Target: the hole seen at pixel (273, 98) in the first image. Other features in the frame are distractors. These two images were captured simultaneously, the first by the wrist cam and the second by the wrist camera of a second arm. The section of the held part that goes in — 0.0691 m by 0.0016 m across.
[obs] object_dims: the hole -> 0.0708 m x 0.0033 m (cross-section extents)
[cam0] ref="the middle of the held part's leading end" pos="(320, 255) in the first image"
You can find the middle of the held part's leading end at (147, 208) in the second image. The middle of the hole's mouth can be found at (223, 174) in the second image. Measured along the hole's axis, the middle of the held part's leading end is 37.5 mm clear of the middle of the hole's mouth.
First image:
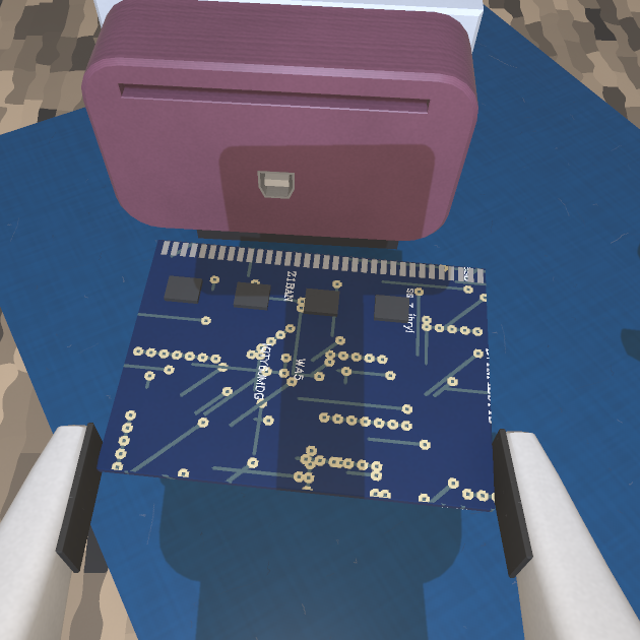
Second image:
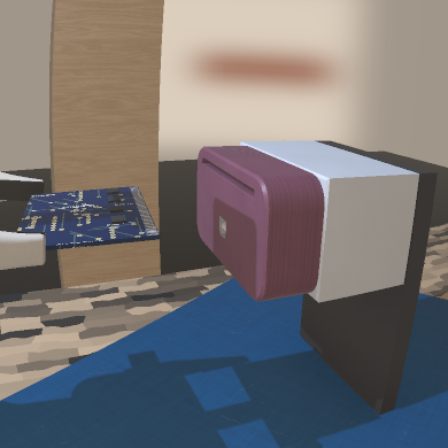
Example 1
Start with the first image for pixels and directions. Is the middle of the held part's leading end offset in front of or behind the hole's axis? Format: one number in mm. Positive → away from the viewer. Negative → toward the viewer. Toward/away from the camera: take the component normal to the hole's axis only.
8.5
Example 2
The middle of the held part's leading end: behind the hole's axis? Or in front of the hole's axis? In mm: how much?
behind, 8.5 mm
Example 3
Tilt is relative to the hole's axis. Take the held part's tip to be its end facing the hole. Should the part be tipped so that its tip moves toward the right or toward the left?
Its tip should move toward the left.
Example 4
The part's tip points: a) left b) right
b
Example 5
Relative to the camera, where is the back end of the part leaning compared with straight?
Away from the camera
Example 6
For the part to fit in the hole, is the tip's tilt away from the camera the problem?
No
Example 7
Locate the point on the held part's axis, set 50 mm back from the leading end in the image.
(293, 481)
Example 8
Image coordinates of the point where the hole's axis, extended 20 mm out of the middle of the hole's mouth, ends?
(265, 159)
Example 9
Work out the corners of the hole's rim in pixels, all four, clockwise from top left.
(117, 84), (430, 100), (427, 113), (121, 97)
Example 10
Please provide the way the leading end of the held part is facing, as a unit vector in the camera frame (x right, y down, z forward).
[0.10, -0.89, 0.45]
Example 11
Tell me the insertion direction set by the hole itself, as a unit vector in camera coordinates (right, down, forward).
[0.06, -0.87, 0.49]
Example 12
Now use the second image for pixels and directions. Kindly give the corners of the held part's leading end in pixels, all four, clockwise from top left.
(138, 186), (159, 233), (159, 237), (138, 189)
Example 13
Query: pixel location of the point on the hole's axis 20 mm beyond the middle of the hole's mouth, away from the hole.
(181, 176)
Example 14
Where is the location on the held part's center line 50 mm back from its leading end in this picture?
(26, 218)
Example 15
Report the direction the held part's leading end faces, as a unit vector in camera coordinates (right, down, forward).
[0.91, -0.08, 0.40]
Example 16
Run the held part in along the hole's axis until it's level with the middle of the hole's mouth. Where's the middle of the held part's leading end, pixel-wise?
(232, 202)
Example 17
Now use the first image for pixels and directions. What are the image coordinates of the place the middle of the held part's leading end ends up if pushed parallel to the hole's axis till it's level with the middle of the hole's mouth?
(327, 136)
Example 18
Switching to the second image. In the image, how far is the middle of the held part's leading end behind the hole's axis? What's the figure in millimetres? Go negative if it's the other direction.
-9.9
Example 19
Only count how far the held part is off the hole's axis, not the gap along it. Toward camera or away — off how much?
9.9 mm toward the camera.
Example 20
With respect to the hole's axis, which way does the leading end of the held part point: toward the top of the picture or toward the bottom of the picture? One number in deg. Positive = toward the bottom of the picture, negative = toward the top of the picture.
-1
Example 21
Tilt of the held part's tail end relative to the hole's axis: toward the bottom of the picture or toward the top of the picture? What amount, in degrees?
down, 1°
